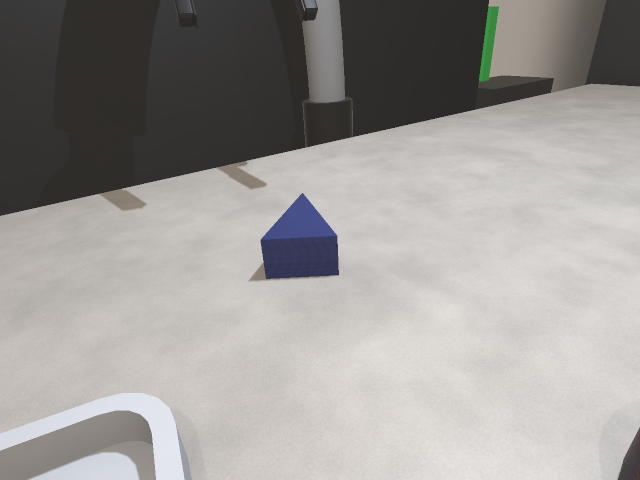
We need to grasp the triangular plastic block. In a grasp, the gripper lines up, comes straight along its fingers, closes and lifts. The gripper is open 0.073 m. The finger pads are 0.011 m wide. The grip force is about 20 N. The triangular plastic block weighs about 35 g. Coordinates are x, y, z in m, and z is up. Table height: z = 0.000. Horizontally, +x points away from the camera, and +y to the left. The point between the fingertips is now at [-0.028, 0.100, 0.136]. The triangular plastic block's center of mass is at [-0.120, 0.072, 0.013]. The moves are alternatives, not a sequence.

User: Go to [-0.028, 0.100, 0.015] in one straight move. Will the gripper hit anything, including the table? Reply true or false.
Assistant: false

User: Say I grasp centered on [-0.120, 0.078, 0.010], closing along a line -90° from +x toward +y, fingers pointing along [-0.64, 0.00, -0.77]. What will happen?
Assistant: It's held firmly, and lifts cleanly.

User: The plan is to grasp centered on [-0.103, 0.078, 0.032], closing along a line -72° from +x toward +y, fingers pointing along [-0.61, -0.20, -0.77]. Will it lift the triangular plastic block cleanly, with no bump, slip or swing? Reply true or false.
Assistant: false
